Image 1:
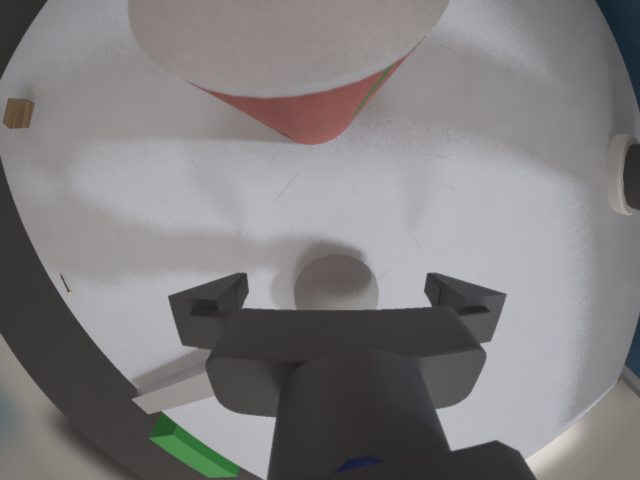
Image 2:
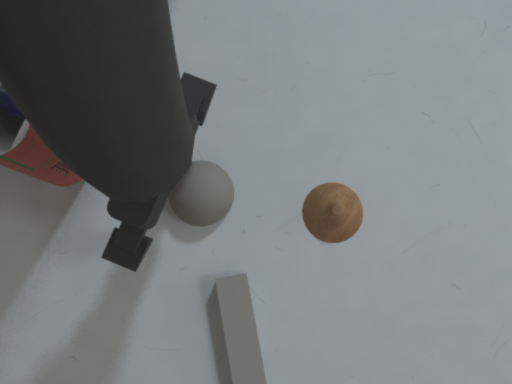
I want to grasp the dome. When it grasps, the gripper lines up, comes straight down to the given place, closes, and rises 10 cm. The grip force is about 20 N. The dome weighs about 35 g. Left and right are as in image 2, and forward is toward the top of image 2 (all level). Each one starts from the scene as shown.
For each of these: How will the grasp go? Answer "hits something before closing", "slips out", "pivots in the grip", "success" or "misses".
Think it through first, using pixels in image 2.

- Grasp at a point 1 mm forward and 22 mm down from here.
Open fingertips: (151, 236) and (197, 129)
Their height above the table: 9 mm
Way in: clear.
The fingers overlap it by 15 mm from their tips.
They meet a corner or a slope.
That's too steep for friction to hold.
Answer: slips out

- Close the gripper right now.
Open fingertips: (146, 235) and (194, 123)
Their height above the table: 32 mm
Way in: clear.
Between the pads: nothing. They close 7 mm short of it.
Answer: misses
